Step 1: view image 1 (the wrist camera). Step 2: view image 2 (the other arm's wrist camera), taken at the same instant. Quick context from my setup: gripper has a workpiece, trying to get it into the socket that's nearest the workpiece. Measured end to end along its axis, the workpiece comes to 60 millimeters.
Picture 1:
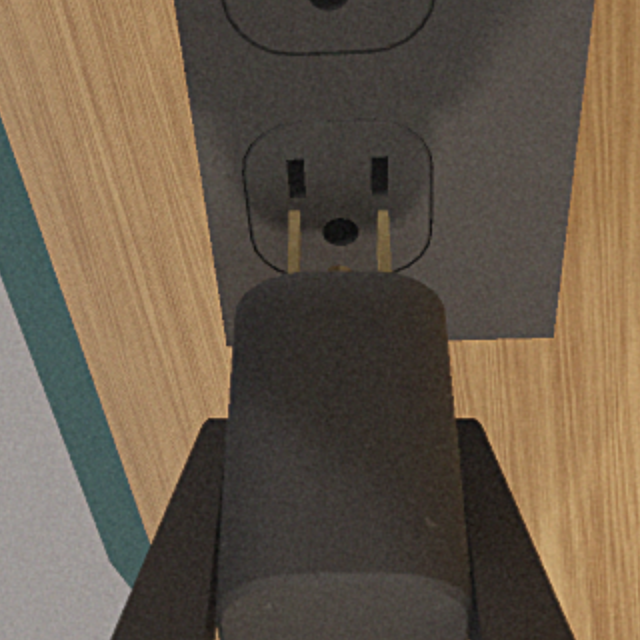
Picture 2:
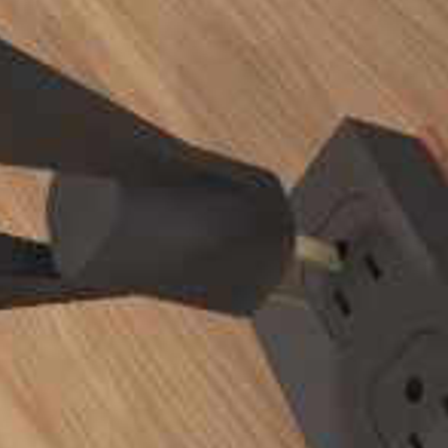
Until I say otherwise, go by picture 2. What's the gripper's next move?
Swing the workpiece's back end 4 degrees toward the bottom of the picture and 5 degrees to the near side, pivoting on its tip. Turn it 2 degrees counterclockwise, as seen from its back end. Then push it straight in.
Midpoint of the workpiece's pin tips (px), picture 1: (338, 247)
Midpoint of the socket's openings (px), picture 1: (339, 203)
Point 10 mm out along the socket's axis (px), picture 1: (339, 245)
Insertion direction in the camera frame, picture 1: [0.00, -0.66, 0.75]
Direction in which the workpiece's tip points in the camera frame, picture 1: [-0.01, -0.74, 0.67]
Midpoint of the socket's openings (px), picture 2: (348, 268)
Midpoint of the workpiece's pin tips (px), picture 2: (317, 261)
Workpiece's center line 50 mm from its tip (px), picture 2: (124, 208)
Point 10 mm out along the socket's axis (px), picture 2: (317, 263)
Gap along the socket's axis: 0.98 cm
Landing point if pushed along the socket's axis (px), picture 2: (348, 266)
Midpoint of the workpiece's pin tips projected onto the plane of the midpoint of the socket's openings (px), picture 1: (338, 205)
